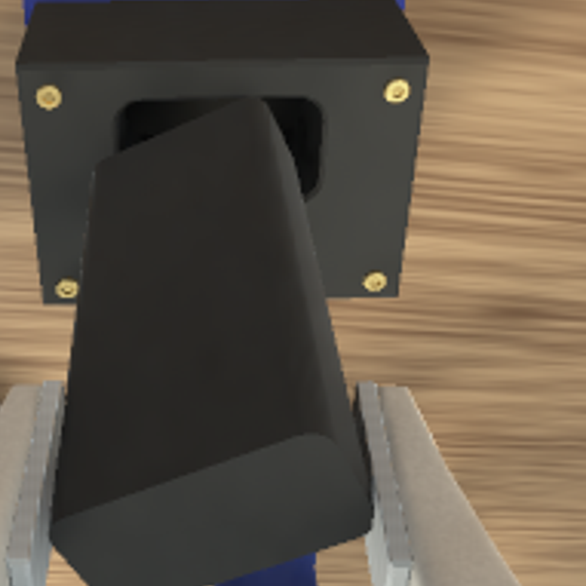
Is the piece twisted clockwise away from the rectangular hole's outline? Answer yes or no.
No
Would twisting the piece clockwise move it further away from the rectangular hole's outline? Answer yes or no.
No
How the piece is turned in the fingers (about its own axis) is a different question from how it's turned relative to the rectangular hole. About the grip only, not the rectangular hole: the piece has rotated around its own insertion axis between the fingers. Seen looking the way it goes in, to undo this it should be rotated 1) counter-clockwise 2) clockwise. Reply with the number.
2
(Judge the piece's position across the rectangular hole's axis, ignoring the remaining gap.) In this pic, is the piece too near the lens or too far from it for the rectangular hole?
Too far
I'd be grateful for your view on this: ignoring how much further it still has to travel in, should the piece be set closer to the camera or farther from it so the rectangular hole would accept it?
closer
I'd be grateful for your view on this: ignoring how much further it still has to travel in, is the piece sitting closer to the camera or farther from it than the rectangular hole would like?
farther
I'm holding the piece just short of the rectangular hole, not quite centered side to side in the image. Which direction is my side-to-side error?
Leftward.
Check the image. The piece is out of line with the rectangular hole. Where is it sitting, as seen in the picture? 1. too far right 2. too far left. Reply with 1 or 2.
2
